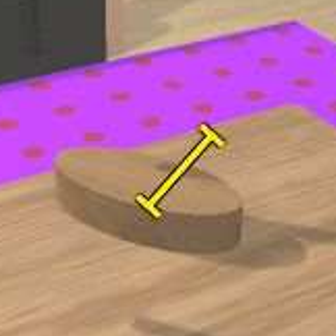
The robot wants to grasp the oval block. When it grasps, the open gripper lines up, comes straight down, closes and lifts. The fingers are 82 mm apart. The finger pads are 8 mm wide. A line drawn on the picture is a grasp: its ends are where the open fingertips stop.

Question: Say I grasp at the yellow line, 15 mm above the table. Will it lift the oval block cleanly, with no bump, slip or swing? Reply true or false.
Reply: false
